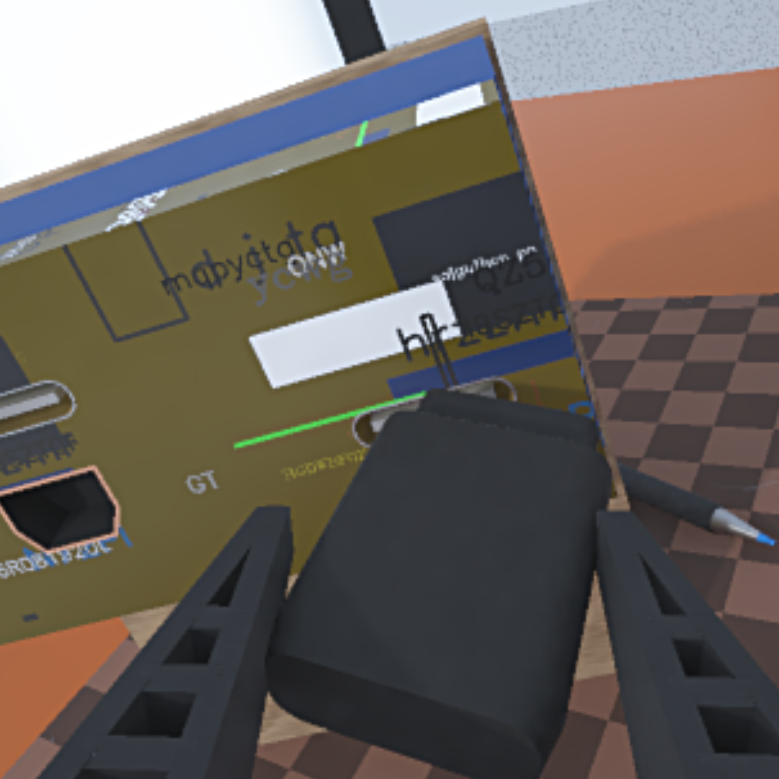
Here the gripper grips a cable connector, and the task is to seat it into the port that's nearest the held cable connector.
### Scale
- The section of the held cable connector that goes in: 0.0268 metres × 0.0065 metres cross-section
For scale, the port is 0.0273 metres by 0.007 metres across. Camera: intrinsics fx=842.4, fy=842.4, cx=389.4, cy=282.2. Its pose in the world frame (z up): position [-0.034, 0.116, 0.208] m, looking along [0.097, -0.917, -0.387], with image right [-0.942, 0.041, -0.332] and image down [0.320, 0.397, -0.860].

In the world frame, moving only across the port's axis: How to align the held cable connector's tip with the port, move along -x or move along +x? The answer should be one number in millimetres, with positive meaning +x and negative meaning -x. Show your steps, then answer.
Move right ≈ -11.8 mm, along [-0.97, 0.09, -0.24]
Move farther from the camera ≈ 6.2 mm, along [0.24, -0.02, -0.97]
x: -11.8 × -0.97 + 6.2 × 0.24 = 12.9 mm
Final answer: 12.9

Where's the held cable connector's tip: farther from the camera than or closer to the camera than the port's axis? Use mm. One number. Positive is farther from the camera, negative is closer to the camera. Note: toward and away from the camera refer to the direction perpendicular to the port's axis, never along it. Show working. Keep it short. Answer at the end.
Leading end at [509, 416], port at [433, 413]
Gap along the axis ≈ 11.2 mm
Pushed straight in, it lands at [503, 377]
Its miss has a component of 32.1 px closer to the camera
Scale that way ≈ 5.18 px/mm
Offset = 32.1 / 5.18 = 6.2 mm
Final answer: -6.2

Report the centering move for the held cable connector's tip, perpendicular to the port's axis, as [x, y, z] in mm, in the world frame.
[12.9, -1.2, -3.2]

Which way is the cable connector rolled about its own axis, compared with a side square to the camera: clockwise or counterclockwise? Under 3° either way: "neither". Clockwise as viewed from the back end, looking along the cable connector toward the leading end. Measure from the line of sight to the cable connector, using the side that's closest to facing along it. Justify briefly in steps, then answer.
Across its leading end, its midline runs from [424, 400] to [599, 434]
Square to the camera, that would run from [426, 383] to [594, 450]
So it's rolled about 14° counterclockwise
Final answer: Counterclockwise

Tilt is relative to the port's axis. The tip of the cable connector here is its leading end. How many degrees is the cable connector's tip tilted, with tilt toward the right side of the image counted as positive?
18°

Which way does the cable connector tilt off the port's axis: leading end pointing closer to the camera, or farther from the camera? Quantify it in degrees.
Closer, 5°

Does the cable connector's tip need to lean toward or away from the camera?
It needs to lean away from the camera.

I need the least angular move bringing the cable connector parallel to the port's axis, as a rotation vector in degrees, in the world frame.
[0, 0, 19]

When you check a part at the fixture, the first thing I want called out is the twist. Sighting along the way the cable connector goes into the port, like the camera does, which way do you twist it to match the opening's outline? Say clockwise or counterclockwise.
counterclockwise

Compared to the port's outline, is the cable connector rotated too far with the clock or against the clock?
with

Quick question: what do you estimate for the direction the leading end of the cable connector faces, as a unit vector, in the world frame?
[-0.41, -0.91, 0.00]
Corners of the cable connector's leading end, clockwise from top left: [424, 383], [601, 416], [597, 451], [425, 416]
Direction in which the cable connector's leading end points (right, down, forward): [0.35, -0.49, 0.80]
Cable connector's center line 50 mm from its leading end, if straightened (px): [552, 712]
